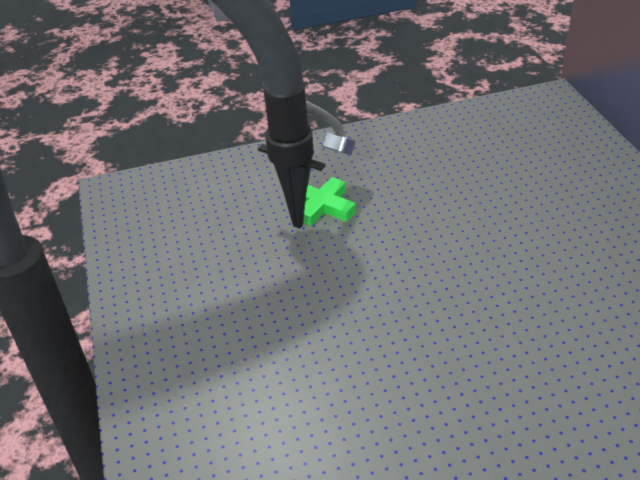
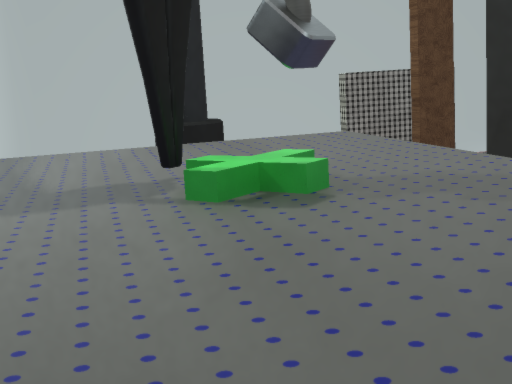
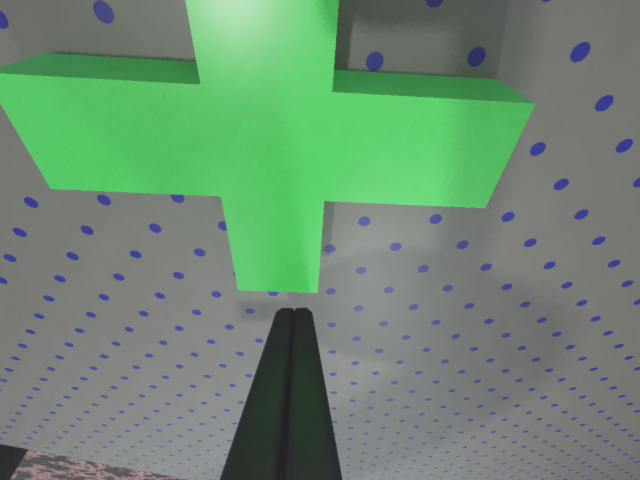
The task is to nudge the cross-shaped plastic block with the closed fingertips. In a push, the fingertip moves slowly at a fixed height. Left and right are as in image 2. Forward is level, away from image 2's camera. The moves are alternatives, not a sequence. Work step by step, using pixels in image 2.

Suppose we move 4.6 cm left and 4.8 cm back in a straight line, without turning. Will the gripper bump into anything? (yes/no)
Path of the gripper's tip: [171, 167] to [91, 180]
Height above the table: 1.2 cm to 1.2 cm
Nothing is in the way.
Answer: no

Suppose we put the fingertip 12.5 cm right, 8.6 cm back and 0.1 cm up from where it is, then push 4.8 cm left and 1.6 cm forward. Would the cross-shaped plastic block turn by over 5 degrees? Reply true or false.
Center of mass: [254, 173]
Path: [368, 171] to [284, 172]
Looking along the push, its line passes 2.5 cm left of the center of mass.
Pushing on the left turns it clockwise.
Answer: true

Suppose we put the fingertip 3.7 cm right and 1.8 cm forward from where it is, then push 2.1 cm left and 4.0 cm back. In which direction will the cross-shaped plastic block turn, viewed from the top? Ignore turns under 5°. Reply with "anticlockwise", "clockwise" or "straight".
Center of mass: [254, 173]
Path: [225, 160] to [191, 169]
Looking along the push, its line passes 4.5 cm right of the center of mass.
Pushing on the right turns it counterclockwise.
Answer: anticlockwise

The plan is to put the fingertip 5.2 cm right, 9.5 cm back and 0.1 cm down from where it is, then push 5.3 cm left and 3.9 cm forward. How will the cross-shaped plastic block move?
Center of mass: [254, 173]
Path: [242, 184] to [160, 180]
Looking along the push, its line passes 5.1 cm left of the center of mass.
Pushing on the left turns it clockwise.
Answer: It slides, and turns clockwise by about 40° (seen from above).

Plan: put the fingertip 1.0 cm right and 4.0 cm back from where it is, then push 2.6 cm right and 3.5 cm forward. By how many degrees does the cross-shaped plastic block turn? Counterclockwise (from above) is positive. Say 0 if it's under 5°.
Center of mass: [254, 173]
Path: [179, 173] to [221, 164]
Looking along the push, its line passes 3.8 cm left of the center of mass.
Pushing on the left turns it clockwise.
Answer: -29

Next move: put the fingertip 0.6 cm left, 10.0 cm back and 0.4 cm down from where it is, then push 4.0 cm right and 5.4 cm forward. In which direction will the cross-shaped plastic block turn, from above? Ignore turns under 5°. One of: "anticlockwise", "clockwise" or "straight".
Center of mass: [254, 173]
Path: [140, 196] to [215, 178]
Looking along the push, its line passes 1.5 cm left of the center of mass.
Pushing on the left turns it clockwise.
Answer: clockwise
